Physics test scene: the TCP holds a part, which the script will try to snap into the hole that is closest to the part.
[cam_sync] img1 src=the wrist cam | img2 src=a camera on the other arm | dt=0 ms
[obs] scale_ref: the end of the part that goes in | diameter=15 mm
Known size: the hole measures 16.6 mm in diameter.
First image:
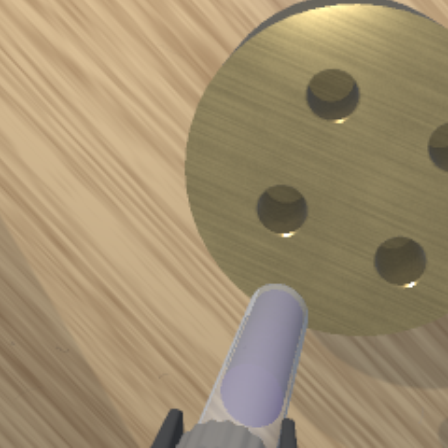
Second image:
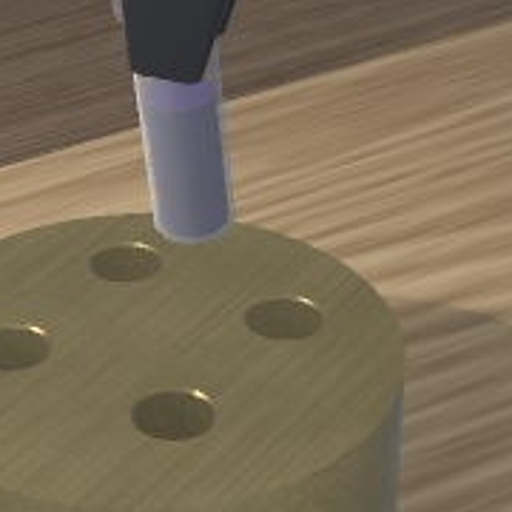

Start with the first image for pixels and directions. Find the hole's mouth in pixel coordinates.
[281, 210]

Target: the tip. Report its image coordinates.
[279, 310]

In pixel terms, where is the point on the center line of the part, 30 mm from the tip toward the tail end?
[250, 399]

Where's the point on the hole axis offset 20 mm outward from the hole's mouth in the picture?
[277, 243]

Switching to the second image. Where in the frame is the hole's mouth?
[173, 413]

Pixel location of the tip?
[195, 222]

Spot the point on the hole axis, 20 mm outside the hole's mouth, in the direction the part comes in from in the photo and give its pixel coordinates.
[171, 330]

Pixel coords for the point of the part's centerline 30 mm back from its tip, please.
[178, 87]

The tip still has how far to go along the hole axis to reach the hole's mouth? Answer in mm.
43.5 mm

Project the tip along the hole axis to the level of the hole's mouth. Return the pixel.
[198, 410]

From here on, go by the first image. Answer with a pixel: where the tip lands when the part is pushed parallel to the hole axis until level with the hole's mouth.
[288, 224]

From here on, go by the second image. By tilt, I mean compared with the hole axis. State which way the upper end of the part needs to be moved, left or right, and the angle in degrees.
Right, 5 degrees

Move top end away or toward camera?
away

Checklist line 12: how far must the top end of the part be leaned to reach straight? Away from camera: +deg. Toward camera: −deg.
6°

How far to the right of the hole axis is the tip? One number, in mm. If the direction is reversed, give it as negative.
4.9

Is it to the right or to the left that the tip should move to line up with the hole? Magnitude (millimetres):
left, 4.9 mm

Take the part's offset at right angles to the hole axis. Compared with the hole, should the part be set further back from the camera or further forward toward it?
Further forward

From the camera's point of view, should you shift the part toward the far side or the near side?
The near side
